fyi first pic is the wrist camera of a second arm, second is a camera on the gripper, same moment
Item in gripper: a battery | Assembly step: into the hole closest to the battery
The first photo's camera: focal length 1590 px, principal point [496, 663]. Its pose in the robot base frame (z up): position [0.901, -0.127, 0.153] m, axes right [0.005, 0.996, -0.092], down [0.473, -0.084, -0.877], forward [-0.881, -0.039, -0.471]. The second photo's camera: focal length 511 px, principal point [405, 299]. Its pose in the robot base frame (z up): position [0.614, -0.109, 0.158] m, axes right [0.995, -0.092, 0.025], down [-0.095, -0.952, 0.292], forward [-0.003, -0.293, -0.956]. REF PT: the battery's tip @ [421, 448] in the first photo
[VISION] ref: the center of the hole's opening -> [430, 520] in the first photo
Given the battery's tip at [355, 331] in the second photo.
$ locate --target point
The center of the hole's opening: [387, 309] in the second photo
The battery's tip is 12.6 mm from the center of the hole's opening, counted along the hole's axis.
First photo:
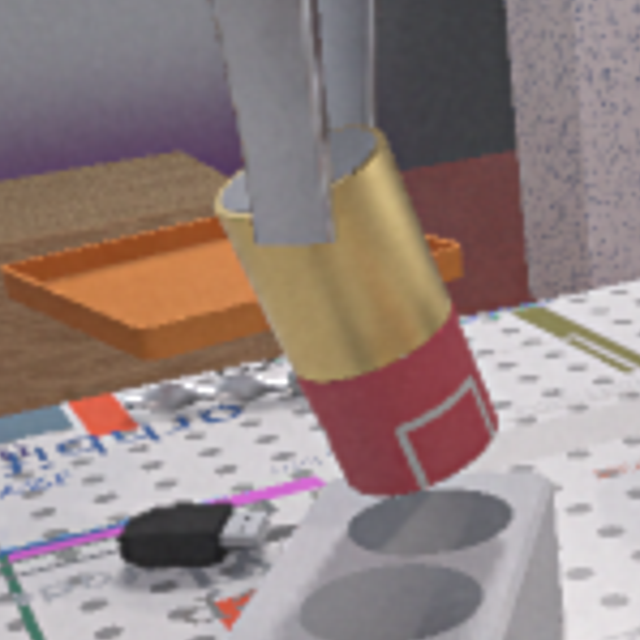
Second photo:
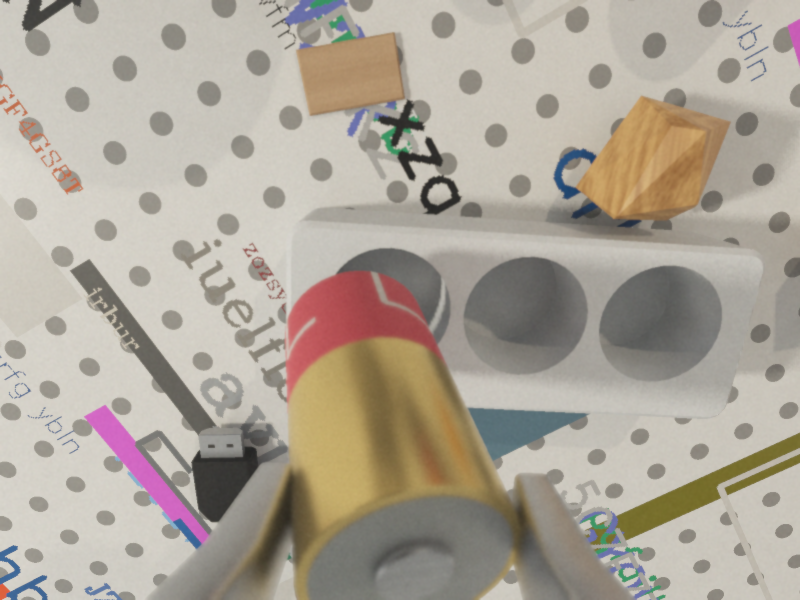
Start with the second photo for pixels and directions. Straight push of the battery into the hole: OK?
Not yet. Swing the battery's back end 13 degrees to the left and 12 degrees nearer to the camera, pivoting on its leading end. Shift the battery 7.6 mm to the right and 2.2 mm nearer to the camera. Then slide it straight in.
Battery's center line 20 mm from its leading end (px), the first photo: [384, 363]
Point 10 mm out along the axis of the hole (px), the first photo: [424, 474]
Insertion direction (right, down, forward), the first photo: [0.09, 0.88, 0.47]
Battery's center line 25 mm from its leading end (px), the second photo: [372, 399]
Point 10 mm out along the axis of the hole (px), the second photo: [387, 322]
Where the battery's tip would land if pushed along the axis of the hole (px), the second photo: [358, 314]
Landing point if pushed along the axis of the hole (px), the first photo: [428, 506]

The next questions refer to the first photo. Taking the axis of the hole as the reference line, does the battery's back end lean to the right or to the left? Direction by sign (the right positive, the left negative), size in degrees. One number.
-15

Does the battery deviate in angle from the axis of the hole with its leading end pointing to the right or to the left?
Right

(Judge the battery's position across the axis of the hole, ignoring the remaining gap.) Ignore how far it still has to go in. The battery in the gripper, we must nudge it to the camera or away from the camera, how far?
To the camera, 7.9 mm.
